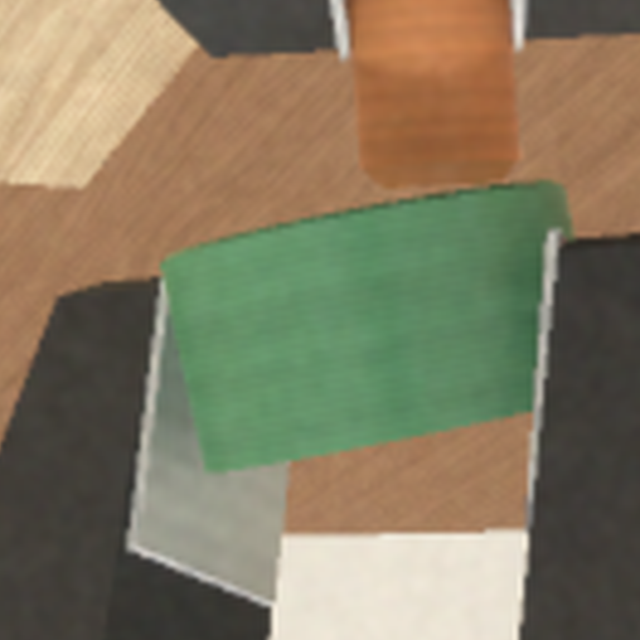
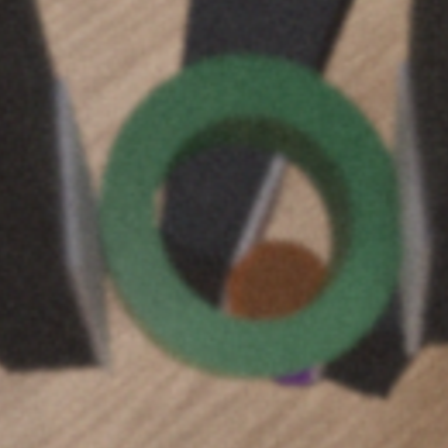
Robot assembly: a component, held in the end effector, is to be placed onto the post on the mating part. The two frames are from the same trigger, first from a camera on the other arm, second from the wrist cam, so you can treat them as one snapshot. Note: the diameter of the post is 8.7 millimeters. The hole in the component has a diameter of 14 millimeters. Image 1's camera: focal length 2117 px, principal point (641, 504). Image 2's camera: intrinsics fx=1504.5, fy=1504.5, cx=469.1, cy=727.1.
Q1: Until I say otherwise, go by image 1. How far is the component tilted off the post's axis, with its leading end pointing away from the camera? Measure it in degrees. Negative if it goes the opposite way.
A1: 4.1
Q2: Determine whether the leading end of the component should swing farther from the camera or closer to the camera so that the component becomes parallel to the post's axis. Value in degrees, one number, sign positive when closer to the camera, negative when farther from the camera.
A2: 4.1
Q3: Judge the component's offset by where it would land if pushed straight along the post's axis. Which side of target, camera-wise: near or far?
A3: Near.
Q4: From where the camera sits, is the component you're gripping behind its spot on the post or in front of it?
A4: In front
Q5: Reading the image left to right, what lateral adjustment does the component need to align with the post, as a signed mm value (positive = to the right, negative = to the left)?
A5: +4 mm
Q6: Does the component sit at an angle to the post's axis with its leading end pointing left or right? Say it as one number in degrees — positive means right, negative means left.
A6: -7.4
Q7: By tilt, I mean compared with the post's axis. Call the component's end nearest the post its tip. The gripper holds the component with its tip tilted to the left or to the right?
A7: The tip is tilted to the left.
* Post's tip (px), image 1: (442, 185)
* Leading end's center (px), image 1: (363, 221)
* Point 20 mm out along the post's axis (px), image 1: (468, 546)
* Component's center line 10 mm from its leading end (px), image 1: (402, 405)
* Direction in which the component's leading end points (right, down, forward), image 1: [-0.20, -0.98, -0.09]
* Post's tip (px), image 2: (281, 294)
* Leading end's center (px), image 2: (241, 238)
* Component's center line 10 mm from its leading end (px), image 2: (254, 221)
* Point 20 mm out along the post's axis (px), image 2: (273, 273)
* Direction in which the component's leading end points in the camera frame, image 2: [-0.24, -0.19, 0.95]
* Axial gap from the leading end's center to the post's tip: 2 mm
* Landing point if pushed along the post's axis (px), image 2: (242, 240)
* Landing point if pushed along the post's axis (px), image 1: (361, 189)
